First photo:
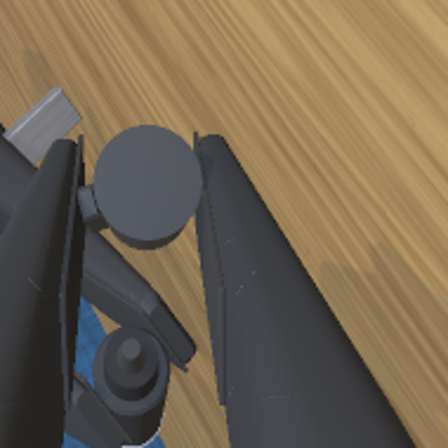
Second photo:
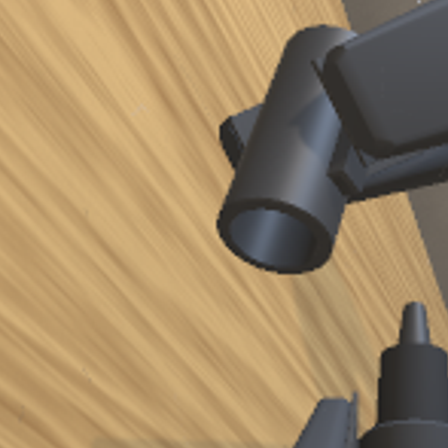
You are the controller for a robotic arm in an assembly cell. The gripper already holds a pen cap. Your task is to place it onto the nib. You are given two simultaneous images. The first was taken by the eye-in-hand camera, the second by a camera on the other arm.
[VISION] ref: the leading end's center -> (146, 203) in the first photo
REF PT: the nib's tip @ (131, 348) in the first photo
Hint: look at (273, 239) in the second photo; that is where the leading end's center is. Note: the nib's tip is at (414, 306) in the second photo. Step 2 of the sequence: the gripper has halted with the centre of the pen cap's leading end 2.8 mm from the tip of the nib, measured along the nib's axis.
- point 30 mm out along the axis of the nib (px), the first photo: (130, 301)
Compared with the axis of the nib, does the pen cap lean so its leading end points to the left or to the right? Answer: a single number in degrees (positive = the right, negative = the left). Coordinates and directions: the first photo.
0
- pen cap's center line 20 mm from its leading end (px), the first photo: (147, 190)
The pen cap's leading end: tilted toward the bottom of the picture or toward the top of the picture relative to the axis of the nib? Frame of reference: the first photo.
up
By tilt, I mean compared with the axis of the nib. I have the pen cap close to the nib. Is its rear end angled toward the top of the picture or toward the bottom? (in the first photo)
Bottom
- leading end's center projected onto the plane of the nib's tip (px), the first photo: (146, 208)
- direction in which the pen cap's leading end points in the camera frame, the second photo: [-0.17, 0.68, -0.71]
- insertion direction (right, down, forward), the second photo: [0.00, 0.79, -0.61]
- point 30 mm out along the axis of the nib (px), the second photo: (414, 118)
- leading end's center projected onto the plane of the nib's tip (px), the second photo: (271, 259)
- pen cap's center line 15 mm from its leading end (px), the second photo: (304, 149)
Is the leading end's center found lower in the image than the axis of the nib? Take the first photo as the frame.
no
